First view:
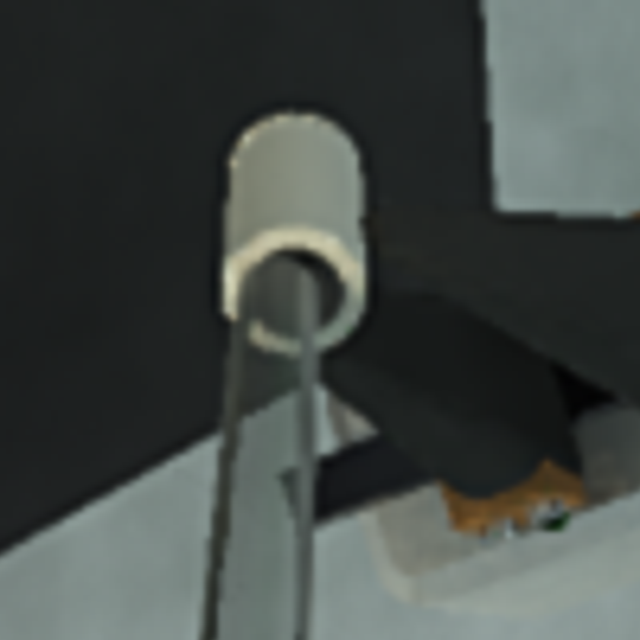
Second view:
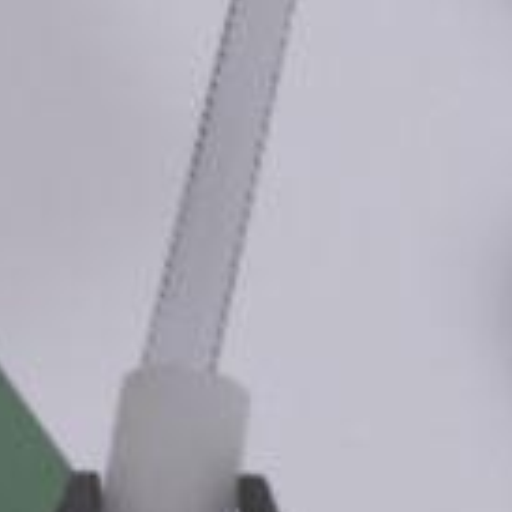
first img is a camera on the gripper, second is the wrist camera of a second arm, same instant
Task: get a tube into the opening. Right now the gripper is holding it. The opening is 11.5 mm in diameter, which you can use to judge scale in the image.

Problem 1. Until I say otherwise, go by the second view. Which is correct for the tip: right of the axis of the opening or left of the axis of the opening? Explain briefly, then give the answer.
Tip at (175, 378), opening at (187, 387)
Gap along the axis ≈ 1.3 mm
Pushed straight in, it lands at (174, 388)
Its miss has a component of 12.7 px left
Scale that way ≈ 8.15 px/mm
Offset = 12.7 / 8.15 = 1.6 mm
Final answer: left

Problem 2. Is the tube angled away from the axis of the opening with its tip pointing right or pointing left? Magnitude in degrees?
left, 3°

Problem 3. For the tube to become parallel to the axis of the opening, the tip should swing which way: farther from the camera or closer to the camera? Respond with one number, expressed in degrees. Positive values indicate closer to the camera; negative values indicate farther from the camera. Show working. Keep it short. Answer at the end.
Tip at (175, 378)
50 mm back along its center line: (248, 63)
If it were straight, that would be at (231, 35)
The difference has a component of 22.4 px farther from the camera
At about 3.73 px/mm, that's 22.4 / 3.73 = 6.0 mm
Its rear end leans asin(6.0 / 50) = 7° that way, so its tip points closer to the camera
Final answer: -7

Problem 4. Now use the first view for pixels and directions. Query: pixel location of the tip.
(276, 296)

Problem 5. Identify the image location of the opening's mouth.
(294, 292)

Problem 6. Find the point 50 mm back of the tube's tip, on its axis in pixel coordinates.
(266, 463)

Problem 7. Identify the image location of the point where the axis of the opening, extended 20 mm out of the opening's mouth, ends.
(293, 376)

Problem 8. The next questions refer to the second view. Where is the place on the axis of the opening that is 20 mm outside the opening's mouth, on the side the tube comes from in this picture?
(210, 238)

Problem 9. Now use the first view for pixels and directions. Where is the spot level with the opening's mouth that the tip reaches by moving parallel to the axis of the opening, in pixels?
(276, 290)
